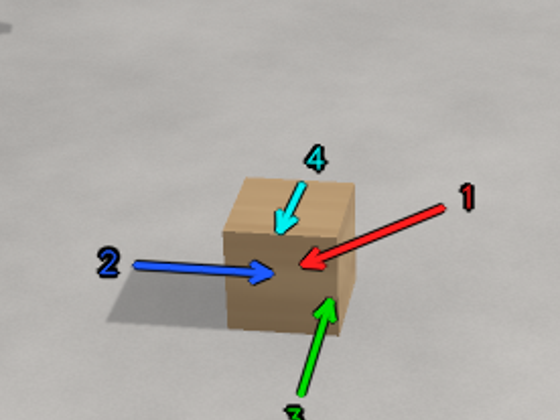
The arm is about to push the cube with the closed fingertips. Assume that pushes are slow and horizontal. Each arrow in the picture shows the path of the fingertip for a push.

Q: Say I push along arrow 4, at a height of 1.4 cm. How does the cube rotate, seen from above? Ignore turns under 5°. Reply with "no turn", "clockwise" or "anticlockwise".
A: anticlockwise
